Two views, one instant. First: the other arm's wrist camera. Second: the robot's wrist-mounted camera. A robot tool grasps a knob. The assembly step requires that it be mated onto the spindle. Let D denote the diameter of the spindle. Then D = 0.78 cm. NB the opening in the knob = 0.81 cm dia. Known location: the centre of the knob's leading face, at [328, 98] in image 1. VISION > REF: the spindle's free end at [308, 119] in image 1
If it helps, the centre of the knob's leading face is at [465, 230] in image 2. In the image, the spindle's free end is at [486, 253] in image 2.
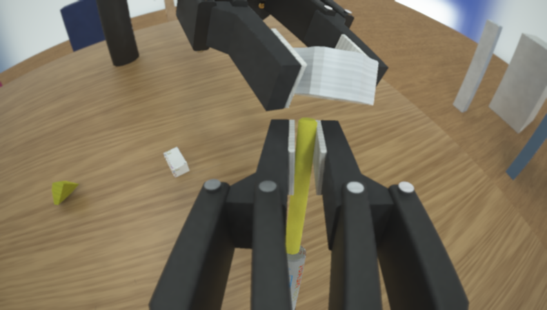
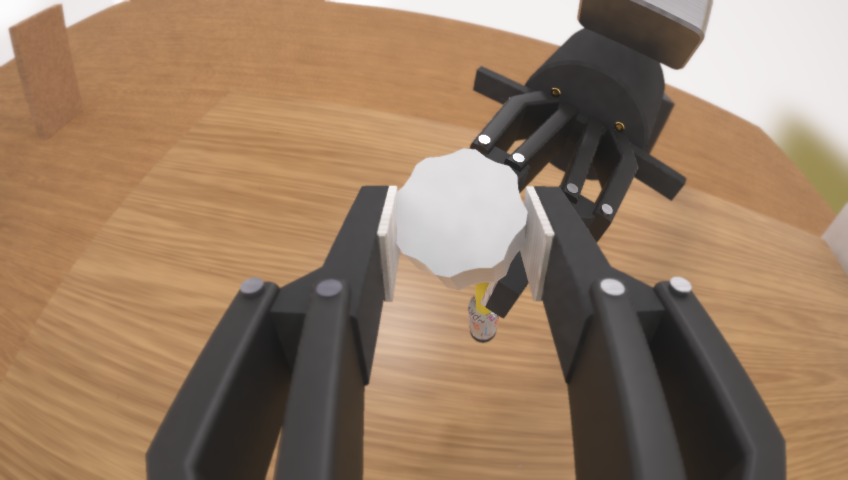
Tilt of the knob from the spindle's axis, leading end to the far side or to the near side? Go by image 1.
Near side
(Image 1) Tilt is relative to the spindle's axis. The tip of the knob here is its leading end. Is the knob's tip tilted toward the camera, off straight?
Yes.
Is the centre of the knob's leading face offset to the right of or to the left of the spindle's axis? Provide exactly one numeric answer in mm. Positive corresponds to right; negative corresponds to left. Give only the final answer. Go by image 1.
+7.1
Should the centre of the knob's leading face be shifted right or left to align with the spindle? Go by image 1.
Left
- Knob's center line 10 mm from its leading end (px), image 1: [331, 73]
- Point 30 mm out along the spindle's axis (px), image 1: [315, 44]
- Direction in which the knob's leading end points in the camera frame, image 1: [-0.11, 0.97, 0.21]
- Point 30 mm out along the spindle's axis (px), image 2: [488, 207]
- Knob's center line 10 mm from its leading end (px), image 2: [461, 218]
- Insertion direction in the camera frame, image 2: [0.13, 0.40, 0.91]
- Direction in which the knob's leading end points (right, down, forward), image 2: [0.23, 0.31, 0.92]
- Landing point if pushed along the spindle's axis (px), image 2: [466, 242]
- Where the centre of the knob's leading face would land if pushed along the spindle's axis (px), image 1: [325, 120]
